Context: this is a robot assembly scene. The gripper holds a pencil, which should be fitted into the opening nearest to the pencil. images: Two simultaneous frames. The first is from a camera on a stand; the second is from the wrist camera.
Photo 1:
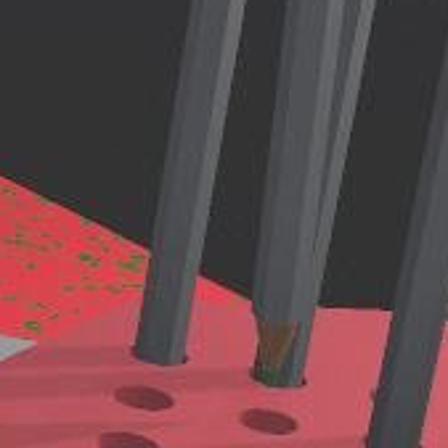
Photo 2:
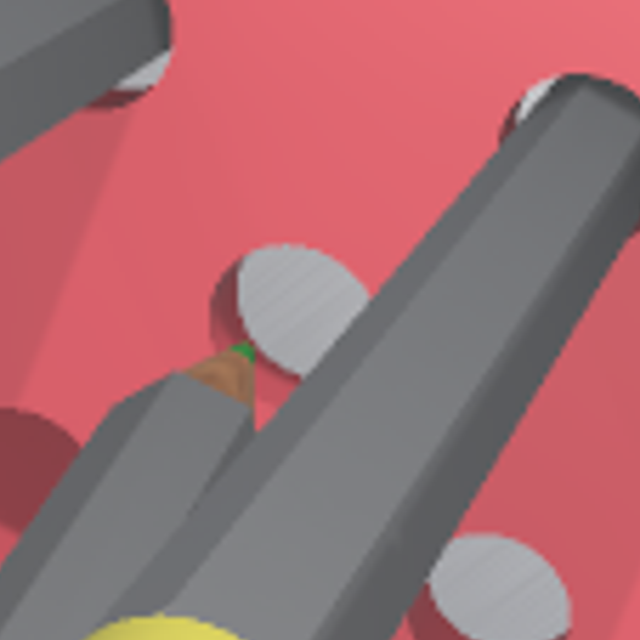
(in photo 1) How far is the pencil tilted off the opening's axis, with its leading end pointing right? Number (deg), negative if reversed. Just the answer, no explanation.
3
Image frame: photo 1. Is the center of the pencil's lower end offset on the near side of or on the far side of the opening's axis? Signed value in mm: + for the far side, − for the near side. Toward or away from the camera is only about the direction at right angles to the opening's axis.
1.1
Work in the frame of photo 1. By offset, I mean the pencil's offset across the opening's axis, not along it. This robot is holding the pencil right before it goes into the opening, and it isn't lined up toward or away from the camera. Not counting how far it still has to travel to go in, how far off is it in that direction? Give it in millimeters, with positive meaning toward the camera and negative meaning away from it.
-1.1 mm
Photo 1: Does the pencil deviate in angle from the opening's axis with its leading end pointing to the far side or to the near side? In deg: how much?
far side, 6°
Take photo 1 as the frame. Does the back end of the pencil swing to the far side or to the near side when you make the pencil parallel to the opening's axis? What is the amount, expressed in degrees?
far side, 6°
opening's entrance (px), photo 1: (267, 421)
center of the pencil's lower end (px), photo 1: (268, 386)
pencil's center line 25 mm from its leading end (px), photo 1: (284, 254)
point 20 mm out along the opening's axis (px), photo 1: (287, 313)
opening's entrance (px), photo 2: (294, 329)
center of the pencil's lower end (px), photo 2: (246, 349)
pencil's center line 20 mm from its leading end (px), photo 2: (156, 493)
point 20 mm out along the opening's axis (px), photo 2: (205, 427)
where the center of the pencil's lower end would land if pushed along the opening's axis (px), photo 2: (272, 321)
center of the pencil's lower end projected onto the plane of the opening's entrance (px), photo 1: (262, 418)
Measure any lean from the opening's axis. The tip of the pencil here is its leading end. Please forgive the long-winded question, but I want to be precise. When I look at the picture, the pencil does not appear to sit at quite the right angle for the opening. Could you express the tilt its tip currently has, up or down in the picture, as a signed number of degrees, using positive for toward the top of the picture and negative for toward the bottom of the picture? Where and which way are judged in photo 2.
+7°
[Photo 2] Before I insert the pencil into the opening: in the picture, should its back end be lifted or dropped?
Lifted
